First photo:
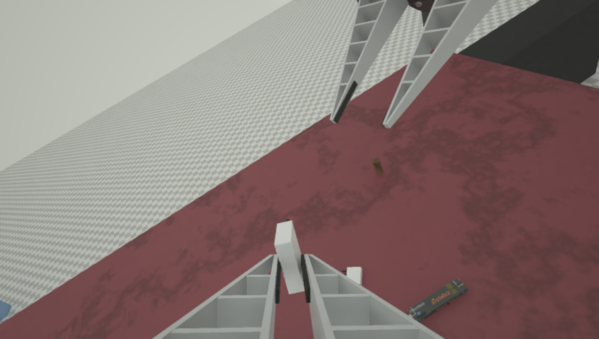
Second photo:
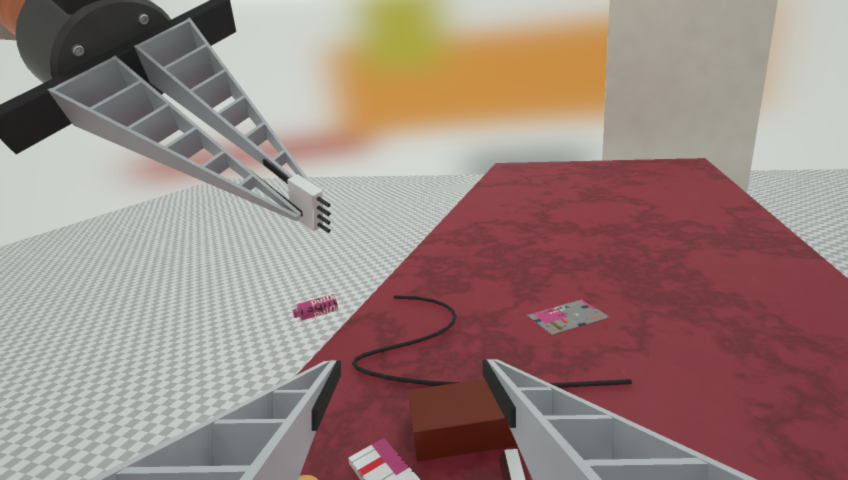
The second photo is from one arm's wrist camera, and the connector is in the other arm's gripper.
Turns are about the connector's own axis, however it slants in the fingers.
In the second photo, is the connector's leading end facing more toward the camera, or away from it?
toward
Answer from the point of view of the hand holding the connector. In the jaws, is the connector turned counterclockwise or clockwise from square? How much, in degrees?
counterclockwise, 15°
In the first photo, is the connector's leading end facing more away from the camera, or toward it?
away
